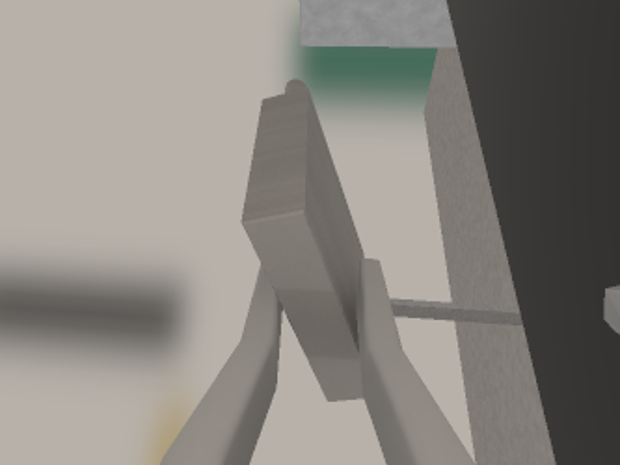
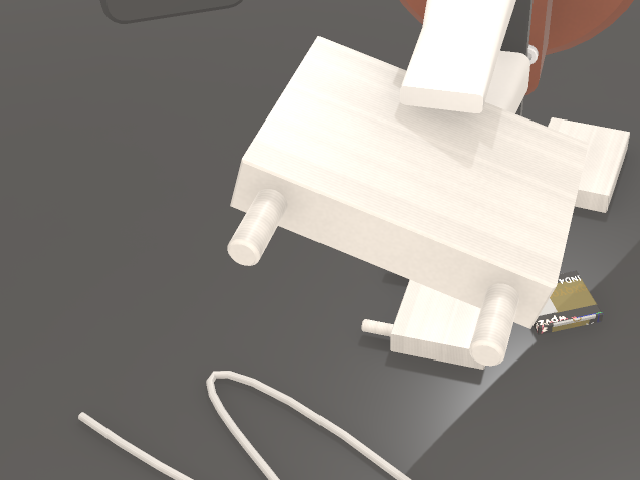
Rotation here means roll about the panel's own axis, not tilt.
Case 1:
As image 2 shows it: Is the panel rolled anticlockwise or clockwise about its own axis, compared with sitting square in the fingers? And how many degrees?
Clockwise, 16.7°

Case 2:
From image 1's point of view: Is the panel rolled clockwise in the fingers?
No

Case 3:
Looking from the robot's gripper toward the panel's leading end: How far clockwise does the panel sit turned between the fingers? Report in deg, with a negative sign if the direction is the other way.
-16.7

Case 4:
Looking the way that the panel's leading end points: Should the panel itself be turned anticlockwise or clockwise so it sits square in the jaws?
Clockwise

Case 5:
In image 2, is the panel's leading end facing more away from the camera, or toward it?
Toward
